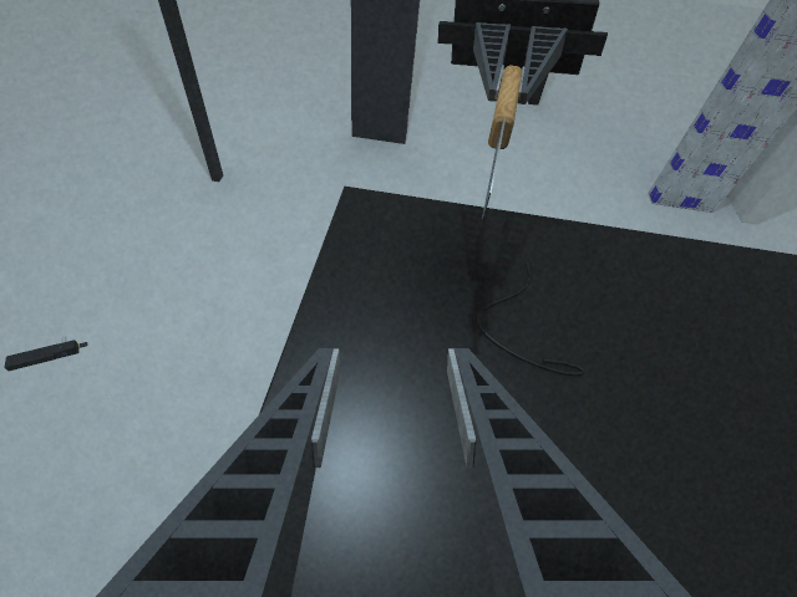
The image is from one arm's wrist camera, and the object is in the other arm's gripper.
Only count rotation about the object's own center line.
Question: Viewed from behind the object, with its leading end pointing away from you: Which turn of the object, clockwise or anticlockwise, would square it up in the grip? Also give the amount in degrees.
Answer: clockwise, 4°

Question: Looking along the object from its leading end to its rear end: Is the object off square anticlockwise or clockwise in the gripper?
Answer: clockwise

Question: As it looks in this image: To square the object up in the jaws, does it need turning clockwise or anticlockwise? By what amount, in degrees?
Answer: anticlockwise, 4°
